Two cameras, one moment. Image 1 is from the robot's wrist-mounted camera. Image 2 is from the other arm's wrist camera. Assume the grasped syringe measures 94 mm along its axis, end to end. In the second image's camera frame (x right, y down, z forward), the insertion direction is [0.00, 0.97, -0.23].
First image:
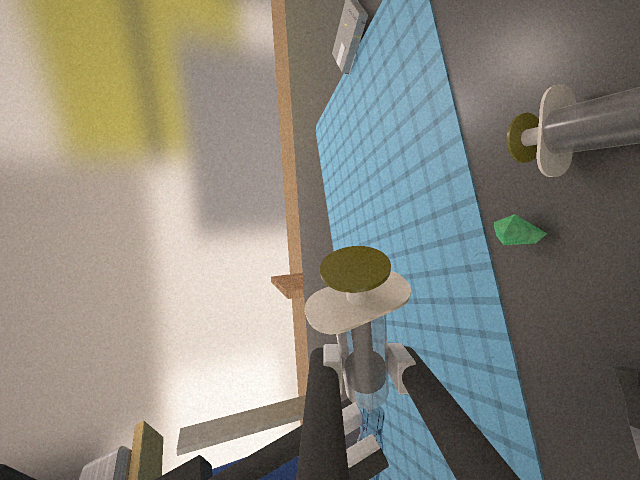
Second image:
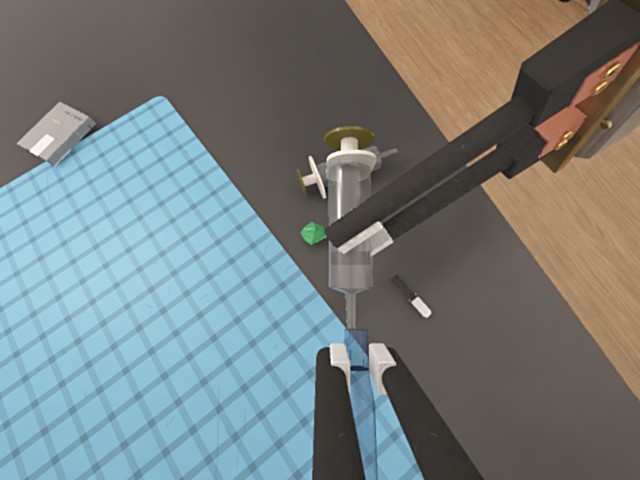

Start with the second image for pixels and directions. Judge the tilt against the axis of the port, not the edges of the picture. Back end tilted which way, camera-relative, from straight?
Toward the camera.
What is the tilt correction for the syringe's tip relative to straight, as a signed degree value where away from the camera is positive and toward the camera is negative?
-7°
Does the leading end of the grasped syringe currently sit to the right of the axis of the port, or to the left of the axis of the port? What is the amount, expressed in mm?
2 mm left
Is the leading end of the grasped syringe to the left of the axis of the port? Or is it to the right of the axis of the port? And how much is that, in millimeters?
2 mm left
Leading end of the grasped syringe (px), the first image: (369, 409)
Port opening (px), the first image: (373, 412)
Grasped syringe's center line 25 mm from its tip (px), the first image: (366, 380)
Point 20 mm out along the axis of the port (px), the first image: (376, 388)
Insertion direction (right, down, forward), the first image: [0.02, 0.87, 0.49]
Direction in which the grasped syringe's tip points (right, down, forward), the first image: [0.14, 0.84, 0.52]
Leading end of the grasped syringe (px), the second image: (351, 328)
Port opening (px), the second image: (355, 329)
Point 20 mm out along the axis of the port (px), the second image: (354, 286)
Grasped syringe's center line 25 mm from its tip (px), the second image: (350, 275)
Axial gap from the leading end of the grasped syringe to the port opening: 0 mm
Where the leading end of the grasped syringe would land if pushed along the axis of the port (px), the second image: (351, 329)
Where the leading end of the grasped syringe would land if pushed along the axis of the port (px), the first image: (369, 409)
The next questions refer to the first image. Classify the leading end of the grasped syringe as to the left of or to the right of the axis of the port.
Left
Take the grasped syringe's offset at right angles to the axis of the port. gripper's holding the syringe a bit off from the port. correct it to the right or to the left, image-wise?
to the right
